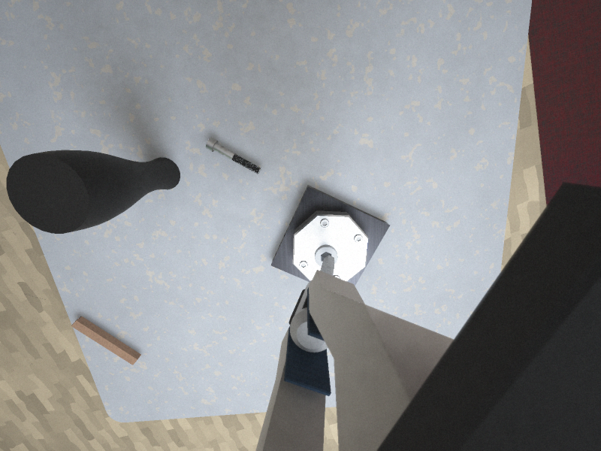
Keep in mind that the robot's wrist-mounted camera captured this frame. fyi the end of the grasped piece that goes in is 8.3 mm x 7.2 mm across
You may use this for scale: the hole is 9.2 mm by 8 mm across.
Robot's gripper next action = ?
Swing the grasped piece's back end 6° right and 10° farther from the camera, pivoting on its tip. Shift the grasped piece 1.9 mm left and 2.5 mm farther from the camera. Then slide it straight in.
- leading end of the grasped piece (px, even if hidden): (329, 260)
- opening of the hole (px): (326, 257)
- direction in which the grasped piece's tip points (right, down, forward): [0.15, -0.14, 0.98]
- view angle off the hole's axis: 23°
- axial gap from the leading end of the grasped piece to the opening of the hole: 12.4 mm
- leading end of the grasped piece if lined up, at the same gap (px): (327, 264)
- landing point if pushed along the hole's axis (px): (328, 254)
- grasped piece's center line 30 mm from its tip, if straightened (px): (333, 279)
